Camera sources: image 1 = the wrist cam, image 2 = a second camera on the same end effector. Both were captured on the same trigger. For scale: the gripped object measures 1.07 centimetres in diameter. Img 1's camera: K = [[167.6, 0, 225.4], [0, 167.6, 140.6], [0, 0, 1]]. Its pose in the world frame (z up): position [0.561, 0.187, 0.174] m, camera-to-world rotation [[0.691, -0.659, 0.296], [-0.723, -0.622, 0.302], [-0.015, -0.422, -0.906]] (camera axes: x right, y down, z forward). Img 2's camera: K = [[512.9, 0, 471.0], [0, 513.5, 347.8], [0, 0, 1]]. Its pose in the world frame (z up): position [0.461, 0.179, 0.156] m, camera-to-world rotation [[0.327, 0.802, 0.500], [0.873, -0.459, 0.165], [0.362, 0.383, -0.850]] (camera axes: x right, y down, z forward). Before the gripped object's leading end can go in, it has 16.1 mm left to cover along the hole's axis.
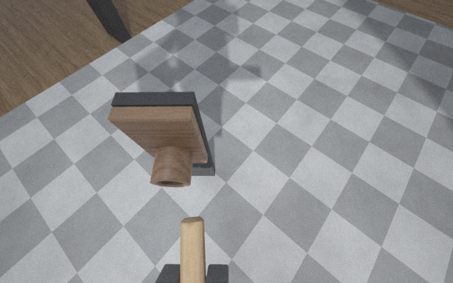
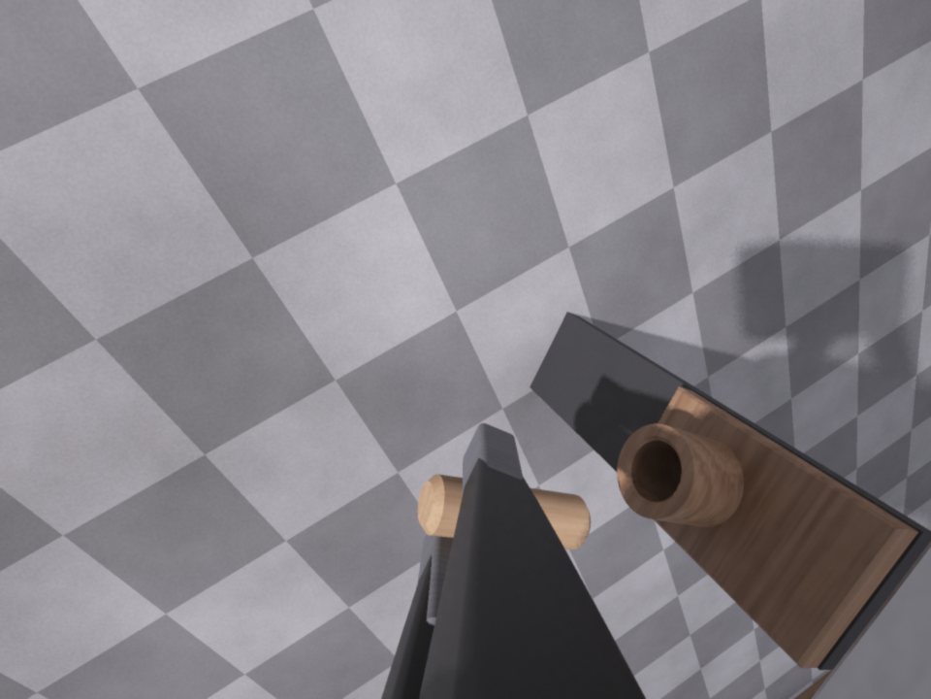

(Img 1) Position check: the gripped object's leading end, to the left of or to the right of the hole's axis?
right

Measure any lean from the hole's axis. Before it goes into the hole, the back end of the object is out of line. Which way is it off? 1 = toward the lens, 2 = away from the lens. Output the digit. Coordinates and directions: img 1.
2

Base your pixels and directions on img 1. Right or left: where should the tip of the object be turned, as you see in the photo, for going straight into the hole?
right

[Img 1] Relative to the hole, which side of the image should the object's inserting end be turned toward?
Right

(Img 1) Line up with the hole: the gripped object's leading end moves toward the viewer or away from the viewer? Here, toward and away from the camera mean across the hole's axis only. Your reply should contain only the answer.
away
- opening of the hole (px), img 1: (170, 184)
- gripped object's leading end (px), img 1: (192, 217)
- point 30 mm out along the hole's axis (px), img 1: (161, 251)
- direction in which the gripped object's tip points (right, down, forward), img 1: [-0.08, -0.94, 0.33]
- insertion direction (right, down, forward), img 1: [0.00, -0.91, 0.42]
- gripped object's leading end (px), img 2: (579, 522)
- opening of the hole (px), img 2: (652, 470)
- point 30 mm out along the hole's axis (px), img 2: (547, 446)
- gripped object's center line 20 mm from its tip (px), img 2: (492, 511)
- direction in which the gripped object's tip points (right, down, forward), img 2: [0.90, 0.23, 0.37]
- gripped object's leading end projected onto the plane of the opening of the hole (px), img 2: (633, 529)
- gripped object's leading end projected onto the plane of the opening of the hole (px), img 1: (195, 182)
